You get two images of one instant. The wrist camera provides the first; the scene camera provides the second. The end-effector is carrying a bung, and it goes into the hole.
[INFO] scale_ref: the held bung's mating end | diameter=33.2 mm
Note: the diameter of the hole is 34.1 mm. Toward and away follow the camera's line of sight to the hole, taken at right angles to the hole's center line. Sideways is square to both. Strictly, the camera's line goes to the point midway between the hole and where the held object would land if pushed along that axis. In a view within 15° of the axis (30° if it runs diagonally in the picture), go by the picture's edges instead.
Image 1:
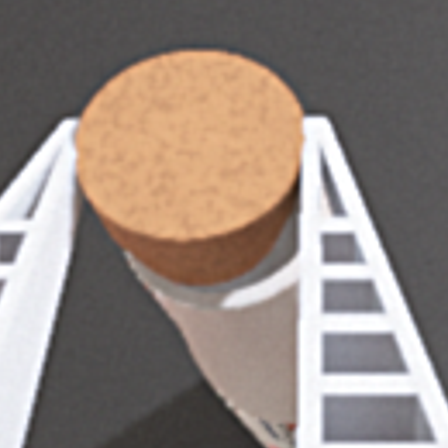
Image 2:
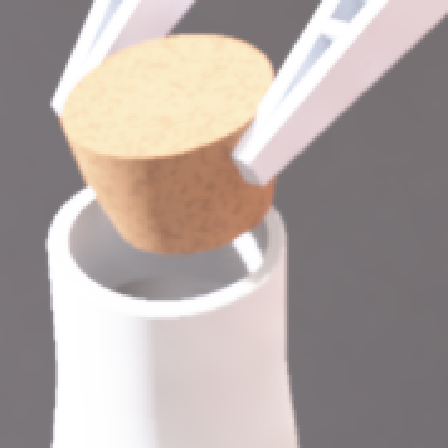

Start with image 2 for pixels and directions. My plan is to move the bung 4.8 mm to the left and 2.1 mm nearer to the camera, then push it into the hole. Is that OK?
No. Tilt the bung's rear end 10° to the right and 3° nearer to the camera, pivoting on its bottom. Then make that move, and slide it straight in.
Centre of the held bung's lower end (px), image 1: (205, 215)
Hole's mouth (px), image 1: (226, 204)
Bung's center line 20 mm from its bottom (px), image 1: (192, 148)
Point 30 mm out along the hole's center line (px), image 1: (178, 113)
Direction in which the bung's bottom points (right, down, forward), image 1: [0.00, 0.58, 0.82]
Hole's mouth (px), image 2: (167, 237)
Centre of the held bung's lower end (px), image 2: (195, 205)
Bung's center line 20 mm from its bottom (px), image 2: (170, 107)
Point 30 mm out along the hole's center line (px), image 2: (162, 92)
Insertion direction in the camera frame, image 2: [-0.05, 0.74, 0.67]
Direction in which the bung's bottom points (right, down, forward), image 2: [0.14, 0.76, 0.64]
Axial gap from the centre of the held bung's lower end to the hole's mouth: 5.0 mm
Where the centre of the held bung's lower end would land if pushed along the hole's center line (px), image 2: (195, 228)
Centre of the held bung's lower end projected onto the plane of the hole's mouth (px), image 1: (212, 228)
